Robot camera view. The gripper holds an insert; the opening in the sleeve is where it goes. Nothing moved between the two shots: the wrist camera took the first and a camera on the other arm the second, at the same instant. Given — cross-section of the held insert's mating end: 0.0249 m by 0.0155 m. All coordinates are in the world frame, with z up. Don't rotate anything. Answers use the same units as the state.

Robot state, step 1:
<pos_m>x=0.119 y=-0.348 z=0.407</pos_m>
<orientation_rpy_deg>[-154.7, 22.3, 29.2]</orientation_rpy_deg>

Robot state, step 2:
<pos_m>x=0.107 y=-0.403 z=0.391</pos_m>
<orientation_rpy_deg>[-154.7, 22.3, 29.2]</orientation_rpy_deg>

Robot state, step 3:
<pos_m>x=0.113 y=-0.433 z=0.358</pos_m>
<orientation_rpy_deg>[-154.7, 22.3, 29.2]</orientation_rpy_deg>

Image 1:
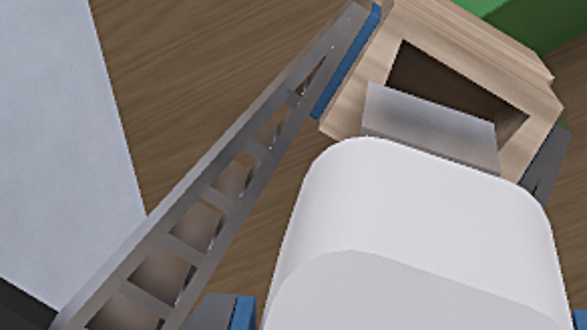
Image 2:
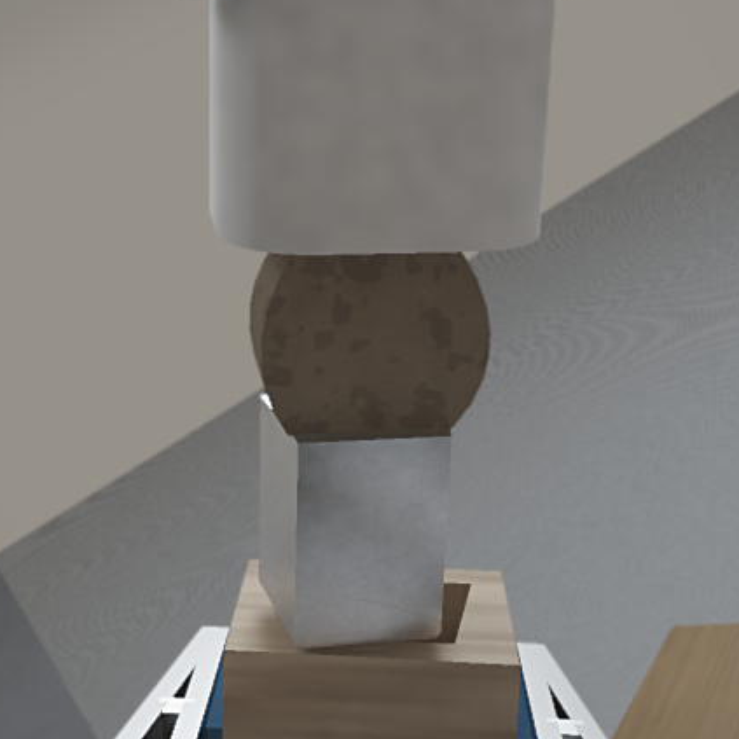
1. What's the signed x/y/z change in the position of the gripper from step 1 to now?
x=-0.006 y=-0.085 z=-0.049
